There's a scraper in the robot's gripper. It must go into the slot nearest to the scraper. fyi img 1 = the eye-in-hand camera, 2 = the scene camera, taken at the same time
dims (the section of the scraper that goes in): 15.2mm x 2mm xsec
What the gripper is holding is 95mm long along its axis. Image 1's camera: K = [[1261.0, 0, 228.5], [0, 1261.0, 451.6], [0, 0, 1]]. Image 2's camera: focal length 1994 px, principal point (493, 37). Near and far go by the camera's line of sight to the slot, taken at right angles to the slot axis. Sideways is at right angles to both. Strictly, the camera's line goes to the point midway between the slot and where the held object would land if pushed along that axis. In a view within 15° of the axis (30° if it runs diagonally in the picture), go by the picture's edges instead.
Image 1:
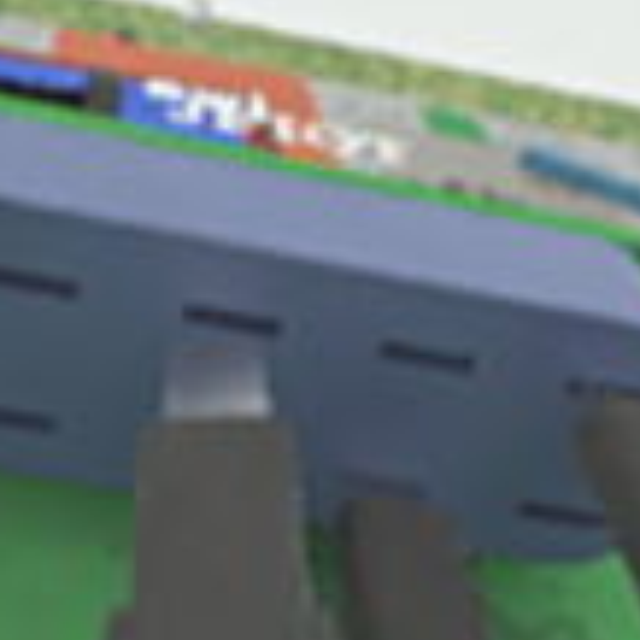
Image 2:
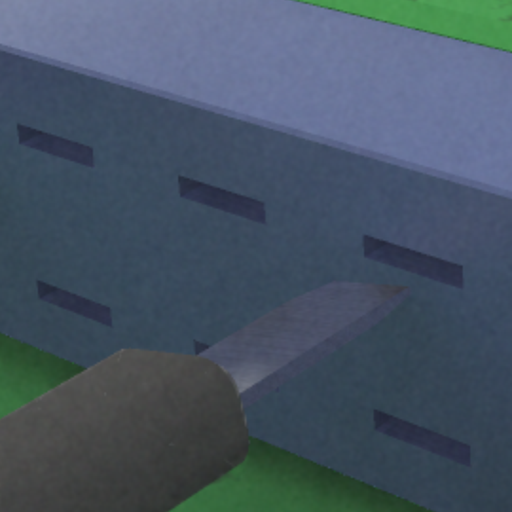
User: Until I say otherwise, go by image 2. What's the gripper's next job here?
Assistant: Turn the scraper 13 degrees clockwise, as seen from its rear end. Move the scraper 3 mm towards the camera. Then slide it straight in.

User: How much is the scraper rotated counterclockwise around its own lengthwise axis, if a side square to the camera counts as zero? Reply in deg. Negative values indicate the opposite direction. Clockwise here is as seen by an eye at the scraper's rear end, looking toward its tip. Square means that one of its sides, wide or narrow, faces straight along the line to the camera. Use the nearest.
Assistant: -26
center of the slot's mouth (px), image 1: (232, 320)
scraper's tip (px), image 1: (214, 343)
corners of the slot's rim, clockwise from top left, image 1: (185, 302), (282, 321), (277, 338), (181, 320)
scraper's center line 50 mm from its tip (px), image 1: (217, 517)
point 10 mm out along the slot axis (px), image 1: (233, 348)
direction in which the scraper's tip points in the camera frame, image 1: [-0.02, -0.53, 0.85]
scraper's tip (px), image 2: (371, 287)
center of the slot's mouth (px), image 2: (412, 261)
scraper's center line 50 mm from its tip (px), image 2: (83, 465)
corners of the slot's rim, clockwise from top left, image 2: (362, 234), (462, 265), (463, 289), (364, 257)
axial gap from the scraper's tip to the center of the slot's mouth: 5 mm
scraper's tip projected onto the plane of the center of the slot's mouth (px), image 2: (397, 271)
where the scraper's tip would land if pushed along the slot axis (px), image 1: (214, 329)

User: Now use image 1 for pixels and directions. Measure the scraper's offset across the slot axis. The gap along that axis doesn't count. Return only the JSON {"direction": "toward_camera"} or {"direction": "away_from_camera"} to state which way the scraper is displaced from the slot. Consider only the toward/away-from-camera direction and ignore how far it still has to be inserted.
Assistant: {"direction": "away_from_camera"}
